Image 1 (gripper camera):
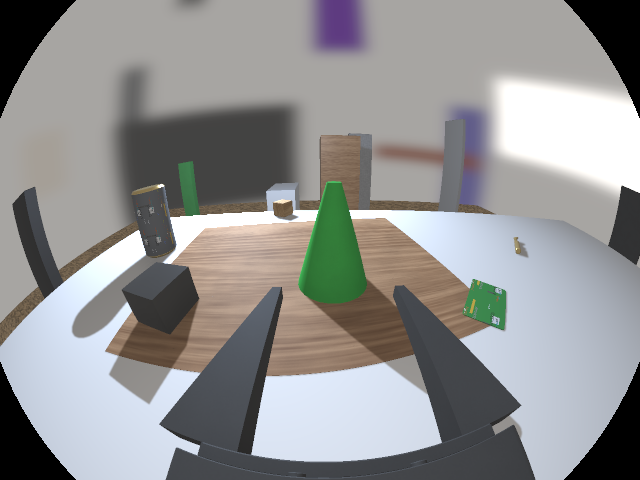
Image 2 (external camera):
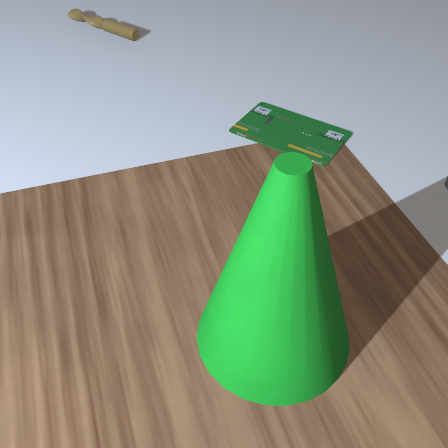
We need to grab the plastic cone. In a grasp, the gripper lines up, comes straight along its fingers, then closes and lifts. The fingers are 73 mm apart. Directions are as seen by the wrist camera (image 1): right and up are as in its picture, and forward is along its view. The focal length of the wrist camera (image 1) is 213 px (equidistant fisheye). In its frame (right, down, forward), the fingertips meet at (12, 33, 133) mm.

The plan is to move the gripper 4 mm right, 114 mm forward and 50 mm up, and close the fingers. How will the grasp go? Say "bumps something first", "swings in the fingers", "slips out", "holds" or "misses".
holds

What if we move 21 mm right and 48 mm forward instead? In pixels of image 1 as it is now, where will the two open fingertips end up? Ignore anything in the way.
(316, 278) and (398, 277)

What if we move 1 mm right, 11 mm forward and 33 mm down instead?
(288, 331) and (387, 329)

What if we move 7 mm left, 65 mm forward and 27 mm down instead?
(287, 302) and (363, 302)

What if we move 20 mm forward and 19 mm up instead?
(286, 260) and (386, 259)
